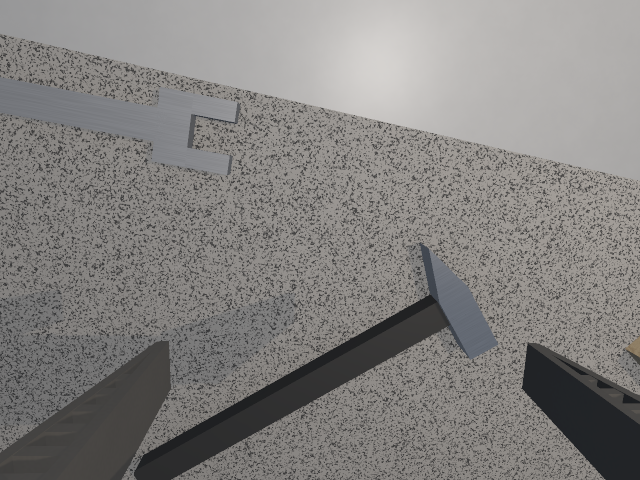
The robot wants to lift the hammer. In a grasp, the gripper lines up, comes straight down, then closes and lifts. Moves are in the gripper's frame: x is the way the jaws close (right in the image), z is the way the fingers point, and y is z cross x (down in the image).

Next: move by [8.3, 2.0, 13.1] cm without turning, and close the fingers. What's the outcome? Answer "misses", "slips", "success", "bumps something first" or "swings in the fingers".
success
